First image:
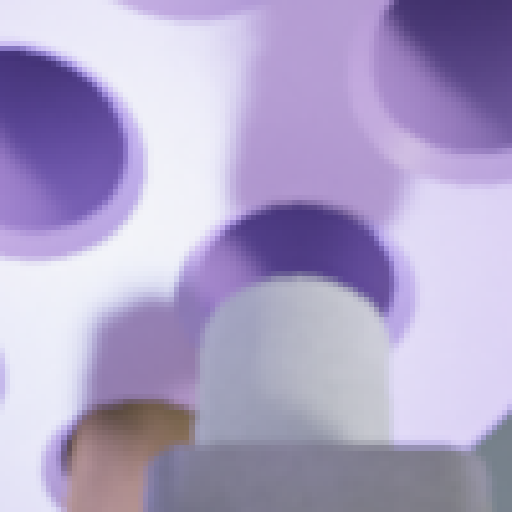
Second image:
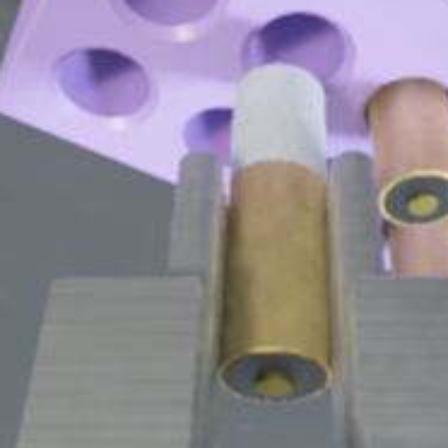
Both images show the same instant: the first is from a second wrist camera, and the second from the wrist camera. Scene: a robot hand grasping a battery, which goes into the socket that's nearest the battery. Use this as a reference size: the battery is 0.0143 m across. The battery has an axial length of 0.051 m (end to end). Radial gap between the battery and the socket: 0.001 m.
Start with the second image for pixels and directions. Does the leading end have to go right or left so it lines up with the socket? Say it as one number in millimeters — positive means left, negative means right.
-3.3
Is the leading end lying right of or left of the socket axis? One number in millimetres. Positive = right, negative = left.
-3.3
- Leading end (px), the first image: (295, 350)
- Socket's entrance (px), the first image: (296, 299)
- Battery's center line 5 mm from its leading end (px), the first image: (295, 395)
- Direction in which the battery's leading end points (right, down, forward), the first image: [0.01, -0.79, 0.61]
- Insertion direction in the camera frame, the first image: [0.01, -0.80, 0.60]
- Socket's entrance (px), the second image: (298, 58)
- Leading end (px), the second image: (279, 97)
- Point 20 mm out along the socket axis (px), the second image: (300, 144)
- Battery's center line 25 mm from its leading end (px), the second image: (277, 218)
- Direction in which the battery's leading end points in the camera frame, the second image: [0.02, -0.80, 0.60]
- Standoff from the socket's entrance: 9.6 mm
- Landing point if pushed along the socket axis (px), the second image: (278, 58)
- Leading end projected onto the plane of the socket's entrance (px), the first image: (296, 267)
